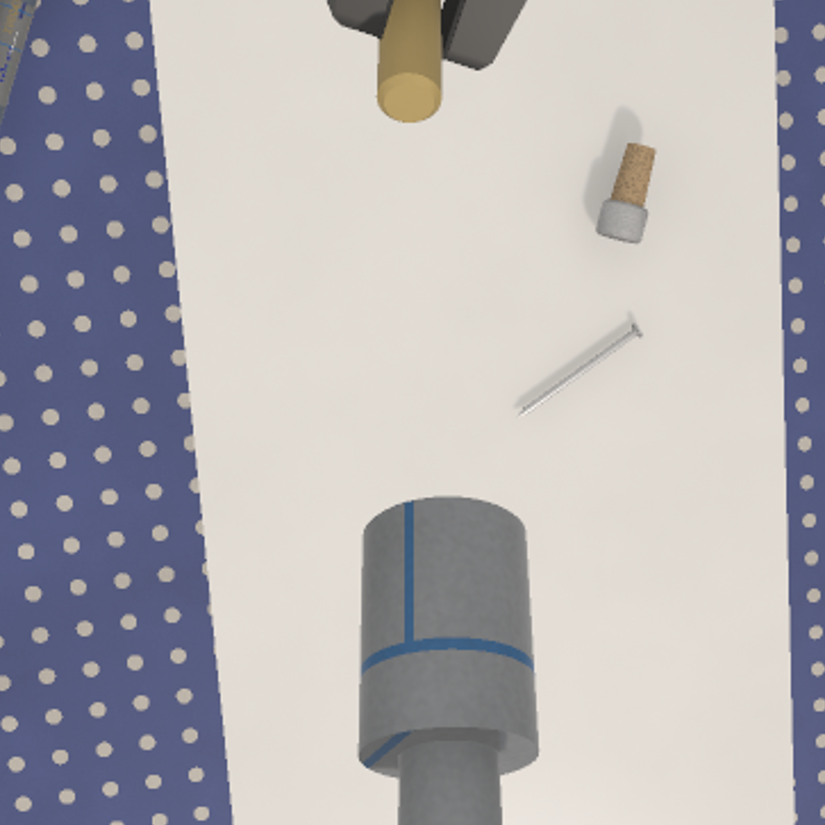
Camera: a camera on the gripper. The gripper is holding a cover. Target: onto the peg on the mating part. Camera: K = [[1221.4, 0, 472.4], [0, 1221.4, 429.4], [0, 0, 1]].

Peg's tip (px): (409, 103)
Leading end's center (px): (444, 534)
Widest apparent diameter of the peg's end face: 50 px
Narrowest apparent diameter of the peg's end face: 38 px
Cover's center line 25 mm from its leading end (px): (449, 795)
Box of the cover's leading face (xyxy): [362, 495, 525, 569]
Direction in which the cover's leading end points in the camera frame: [-0.03, -0.85, 0.53]
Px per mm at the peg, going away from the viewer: 6.5
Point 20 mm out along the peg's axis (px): (407, 233)
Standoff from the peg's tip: 0.0539 m
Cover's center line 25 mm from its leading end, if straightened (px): (445, 794)
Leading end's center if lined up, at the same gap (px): (402, 510)
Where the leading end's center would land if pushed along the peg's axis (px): (442, 135)

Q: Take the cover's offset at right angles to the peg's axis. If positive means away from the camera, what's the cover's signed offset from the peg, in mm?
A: +4.9 mm

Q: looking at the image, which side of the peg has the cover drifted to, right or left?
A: right

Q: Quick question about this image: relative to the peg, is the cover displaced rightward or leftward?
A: It's displaced rightward.
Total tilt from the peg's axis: 1°
